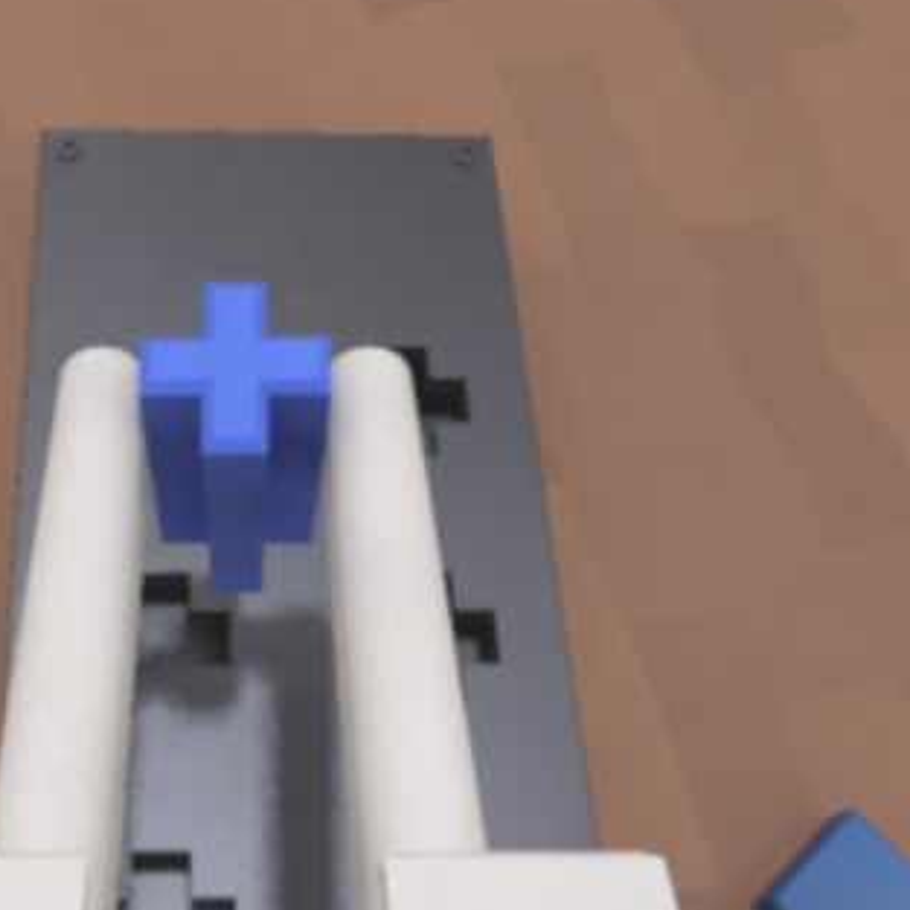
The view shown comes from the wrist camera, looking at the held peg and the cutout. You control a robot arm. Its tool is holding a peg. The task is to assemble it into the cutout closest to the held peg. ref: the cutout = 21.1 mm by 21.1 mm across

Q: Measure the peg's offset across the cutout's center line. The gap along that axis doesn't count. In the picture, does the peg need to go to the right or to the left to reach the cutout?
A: It needs to go to the left.
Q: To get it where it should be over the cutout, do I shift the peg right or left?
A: left
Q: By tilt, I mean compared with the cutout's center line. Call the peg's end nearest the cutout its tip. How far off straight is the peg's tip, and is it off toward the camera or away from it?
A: 1.7°, away from the camera
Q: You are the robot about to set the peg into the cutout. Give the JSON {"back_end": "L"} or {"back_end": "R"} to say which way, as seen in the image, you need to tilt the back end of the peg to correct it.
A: {"back_end": "R"}
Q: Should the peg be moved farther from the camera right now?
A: No
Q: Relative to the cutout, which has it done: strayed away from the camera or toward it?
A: away
